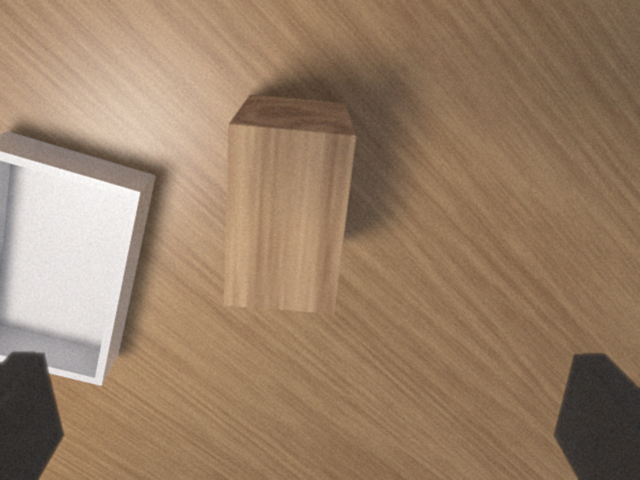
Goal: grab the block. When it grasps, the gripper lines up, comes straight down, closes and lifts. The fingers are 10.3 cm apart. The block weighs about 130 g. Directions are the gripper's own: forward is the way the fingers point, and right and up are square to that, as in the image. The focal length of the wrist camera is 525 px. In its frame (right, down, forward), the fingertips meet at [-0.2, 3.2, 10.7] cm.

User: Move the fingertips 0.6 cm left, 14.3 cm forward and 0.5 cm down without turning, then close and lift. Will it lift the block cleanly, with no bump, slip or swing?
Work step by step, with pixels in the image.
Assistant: Open fingertips: [184, 190] and [411, 192]
Their height above the table: 2.5 cm
Way in: clear.
The fingers overlap it by 4.3 cm from their tips.
Width at the pads: 4.5 cm
Once gripped, the pads press on it head-on.
Weight: about 130 g
Center of mass: [289, 196], 0.1 cm horizontally from the middle of where it's gripped
The pads can hold that.
Answer: Yes

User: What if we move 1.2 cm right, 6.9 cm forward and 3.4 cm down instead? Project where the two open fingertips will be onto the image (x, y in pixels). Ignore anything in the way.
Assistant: [198, 339] and [492, 340]

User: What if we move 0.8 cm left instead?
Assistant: [15, 394] and [523, 395]

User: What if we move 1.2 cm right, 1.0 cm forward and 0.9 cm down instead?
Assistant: [136, 397] and [586, 398]
